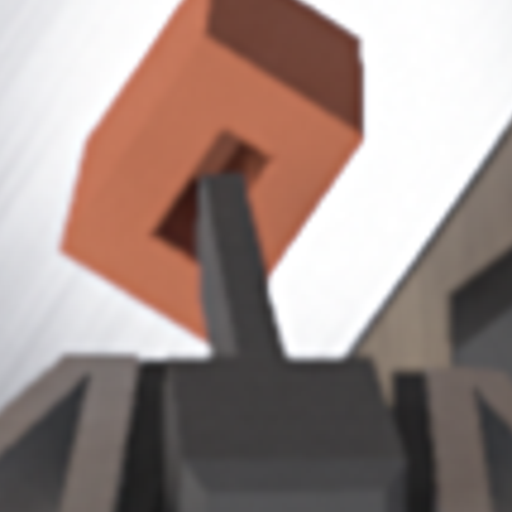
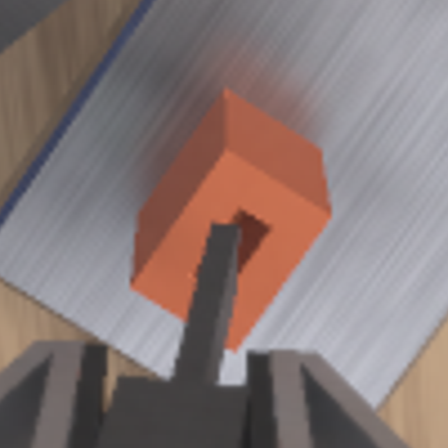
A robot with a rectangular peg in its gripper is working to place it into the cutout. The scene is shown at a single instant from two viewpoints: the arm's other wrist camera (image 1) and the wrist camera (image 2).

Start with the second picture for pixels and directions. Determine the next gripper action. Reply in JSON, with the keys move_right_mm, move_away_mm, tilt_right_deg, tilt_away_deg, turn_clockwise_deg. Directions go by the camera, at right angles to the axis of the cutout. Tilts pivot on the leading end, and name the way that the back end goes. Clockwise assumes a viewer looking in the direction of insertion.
{"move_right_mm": 0.6, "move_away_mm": 0.8, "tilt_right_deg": 6, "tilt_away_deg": -3, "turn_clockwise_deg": 31}
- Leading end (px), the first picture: [220, 229]
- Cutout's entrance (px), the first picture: [212, 196]
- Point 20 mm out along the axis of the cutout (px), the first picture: [196, 341]
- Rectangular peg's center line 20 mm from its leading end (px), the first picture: [247, 361]
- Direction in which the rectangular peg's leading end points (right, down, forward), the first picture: [-0.08, -0.14, 0.99]
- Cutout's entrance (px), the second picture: [230, 252]
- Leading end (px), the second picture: [224, 257]
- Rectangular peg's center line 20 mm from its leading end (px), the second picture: [199, 365]
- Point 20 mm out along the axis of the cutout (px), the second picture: [233, 346]
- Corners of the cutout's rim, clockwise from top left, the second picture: [238, 208], [270, 228], [222, 296], [190, 276]
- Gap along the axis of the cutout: 3.1 mm
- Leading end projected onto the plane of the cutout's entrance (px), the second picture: [224, 244]
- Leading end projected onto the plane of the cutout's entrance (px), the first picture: [222, 209]
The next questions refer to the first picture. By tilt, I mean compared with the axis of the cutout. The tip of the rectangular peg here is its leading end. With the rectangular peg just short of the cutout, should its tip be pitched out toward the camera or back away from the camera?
Out toward the camera
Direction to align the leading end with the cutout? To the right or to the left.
Left
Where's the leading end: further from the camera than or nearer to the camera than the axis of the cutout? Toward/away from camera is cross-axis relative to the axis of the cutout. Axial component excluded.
Further
